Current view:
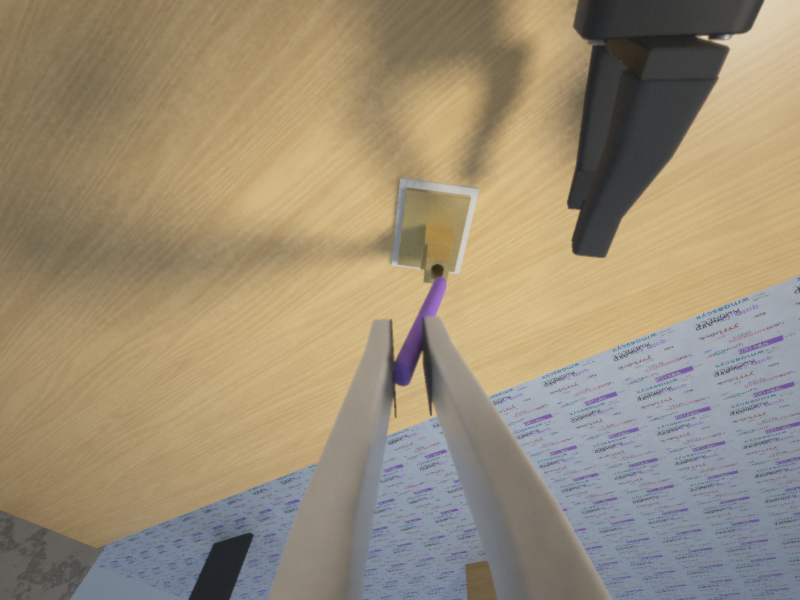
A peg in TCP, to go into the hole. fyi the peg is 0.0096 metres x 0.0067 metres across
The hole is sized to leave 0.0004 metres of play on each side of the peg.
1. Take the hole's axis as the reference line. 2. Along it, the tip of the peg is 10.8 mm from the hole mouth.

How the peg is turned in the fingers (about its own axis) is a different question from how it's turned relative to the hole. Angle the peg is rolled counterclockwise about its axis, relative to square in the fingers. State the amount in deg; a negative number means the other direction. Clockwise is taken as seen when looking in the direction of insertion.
-0.6

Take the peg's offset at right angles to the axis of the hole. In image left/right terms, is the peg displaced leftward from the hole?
No

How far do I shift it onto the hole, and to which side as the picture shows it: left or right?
2 mm to the left

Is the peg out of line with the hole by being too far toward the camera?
No

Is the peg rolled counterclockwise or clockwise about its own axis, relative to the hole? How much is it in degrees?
Counterclockwise, 9.5 degrees

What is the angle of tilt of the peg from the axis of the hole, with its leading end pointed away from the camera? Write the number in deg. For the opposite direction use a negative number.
+10.9
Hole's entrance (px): (436, 271)
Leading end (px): (440, 284)
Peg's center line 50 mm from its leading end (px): (421, 328)
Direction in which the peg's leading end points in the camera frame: [0.26, -0.41, 0.88]
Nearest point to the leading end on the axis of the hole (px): (436, 282)
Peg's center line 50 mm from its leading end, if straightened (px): (441, 347)
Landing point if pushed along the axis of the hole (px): (440, 274)
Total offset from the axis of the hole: 2 mm
